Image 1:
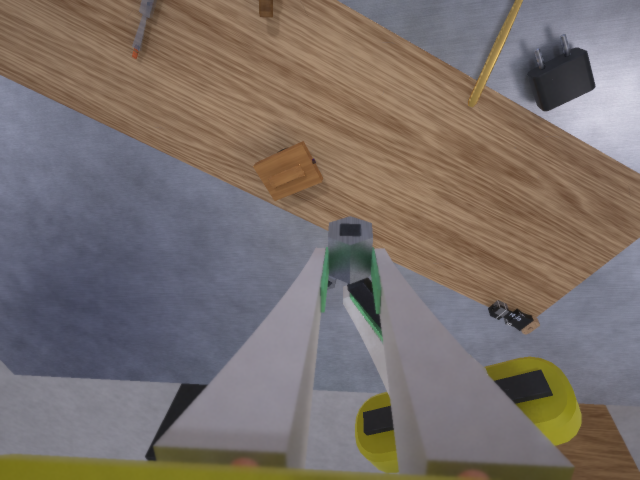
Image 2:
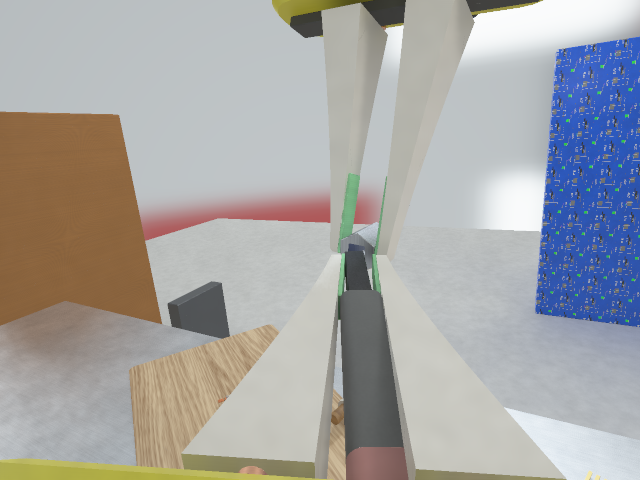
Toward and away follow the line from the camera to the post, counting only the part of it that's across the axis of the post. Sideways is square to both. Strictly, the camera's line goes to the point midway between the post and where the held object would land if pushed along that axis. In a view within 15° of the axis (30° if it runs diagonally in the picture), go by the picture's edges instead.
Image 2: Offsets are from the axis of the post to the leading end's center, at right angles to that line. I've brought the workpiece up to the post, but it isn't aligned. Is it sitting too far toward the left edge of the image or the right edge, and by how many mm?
The right edge, 2 mm

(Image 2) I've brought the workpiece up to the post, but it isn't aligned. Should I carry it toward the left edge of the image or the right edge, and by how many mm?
The left edge, 2 mm

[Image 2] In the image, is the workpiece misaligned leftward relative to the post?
No

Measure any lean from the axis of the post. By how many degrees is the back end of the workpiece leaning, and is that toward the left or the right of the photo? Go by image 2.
32°, toward the right.

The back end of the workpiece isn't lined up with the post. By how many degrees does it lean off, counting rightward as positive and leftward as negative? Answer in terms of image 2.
+32°

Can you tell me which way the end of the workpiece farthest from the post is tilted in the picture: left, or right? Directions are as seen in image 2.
Right
